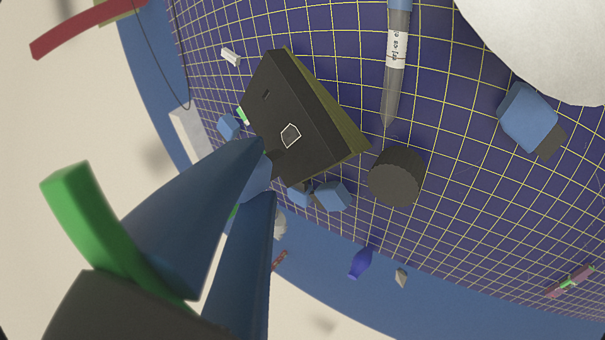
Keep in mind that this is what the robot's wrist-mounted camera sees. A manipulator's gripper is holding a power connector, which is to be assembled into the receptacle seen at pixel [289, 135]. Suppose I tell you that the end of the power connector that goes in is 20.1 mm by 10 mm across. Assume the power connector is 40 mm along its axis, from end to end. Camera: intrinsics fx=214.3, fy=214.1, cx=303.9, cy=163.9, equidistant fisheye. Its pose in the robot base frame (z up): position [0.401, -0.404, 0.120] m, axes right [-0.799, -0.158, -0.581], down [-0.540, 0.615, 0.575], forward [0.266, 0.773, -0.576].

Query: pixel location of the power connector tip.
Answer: [278, 160]

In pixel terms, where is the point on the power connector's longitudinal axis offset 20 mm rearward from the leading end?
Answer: [255, 173]

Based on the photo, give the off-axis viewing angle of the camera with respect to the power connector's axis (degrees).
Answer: 57.3 degrees

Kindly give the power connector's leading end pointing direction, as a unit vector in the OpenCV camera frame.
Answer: [0.67, -0.42, 0.62]

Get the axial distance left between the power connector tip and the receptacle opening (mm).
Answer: 15.1 mm

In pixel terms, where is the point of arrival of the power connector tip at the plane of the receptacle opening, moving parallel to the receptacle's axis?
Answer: [295, 152]

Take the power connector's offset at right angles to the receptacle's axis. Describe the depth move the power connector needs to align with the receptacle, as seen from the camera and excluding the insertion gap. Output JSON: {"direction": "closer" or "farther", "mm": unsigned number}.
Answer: {"direction": "closer", "mm": 2.6}

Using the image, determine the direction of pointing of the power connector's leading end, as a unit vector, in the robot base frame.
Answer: [-0.14, 0.11, -0.98]

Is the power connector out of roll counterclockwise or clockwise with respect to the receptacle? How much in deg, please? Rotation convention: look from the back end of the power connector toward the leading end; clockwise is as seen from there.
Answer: Counterclockwise, 27.3 degrees

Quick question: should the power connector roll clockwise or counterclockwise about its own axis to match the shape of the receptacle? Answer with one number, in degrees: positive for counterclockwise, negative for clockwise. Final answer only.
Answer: -27.3

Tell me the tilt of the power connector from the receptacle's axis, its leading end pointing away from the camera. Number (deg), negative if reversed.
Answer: 2.5

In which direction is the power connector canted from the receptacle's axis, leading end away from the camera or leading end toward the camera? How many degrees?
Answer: Away, 2.5 degrees

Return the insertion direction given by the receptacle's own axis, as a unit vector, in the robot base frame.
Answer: [-0.19, 0.09, -0.98]
